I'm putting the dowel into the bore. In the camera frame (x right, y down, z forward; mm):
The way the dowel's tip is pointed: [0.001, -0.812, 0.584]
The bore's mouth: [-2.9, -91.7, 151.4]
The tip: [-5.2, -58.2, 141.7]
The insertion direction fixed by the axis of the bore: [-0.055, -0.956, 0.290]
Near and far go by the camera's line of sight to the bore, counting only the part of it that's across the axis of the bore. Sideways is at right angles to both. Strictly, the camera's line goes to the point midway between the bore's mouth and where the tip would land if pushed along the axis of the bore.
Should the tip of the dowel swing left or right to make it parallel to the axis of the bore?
left
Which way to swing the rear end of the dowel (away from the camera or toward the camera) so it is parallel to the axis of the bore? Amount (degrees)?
away, 19°
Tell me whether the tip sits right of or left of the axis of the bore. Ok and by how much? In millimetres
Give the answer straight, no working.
left, 4.3 mm
